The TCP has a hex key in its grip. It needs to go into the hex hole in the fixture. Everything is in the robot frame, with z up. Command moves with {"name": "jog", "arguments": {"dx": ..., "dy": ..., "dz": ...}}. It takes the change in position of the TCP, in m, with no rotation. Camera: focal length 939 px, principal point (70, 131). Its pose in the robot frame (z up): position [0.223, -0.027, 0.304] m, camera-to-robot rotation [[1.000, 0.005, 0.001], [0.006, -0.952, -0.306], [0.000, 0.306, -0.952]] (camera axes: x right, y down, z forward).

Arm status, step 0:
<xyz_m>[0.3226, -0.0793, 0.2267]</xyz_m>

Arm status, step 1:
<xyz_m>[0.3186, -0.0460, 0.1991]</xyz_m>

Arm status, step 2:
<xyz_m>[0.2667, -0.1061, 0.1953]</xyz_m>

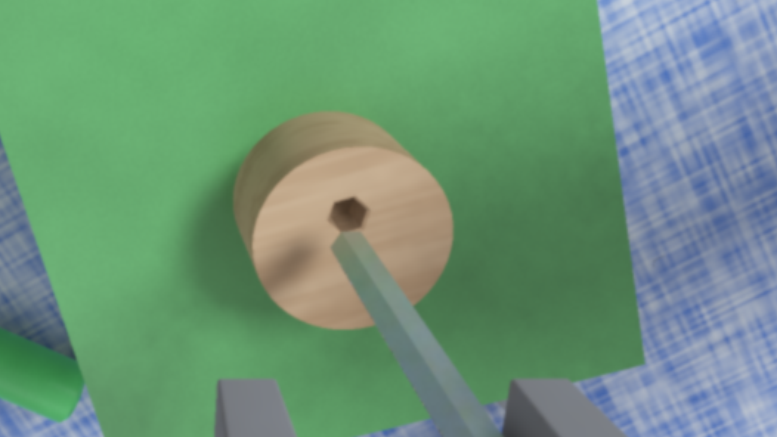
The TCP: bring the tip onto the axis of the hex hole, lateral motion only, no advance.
{"name": "jog", "arguments": {"dx": 0.0032, "dy": 0.0010, "dz": 0.0000}}
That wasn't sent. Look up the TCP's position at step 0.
[0.3226, -0.0793, 0.2267]
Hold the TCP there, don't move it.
{"name": "jog", "arguments": {"dx": 0.0000, "dy": 0.0000, "dz": 0.0000}}
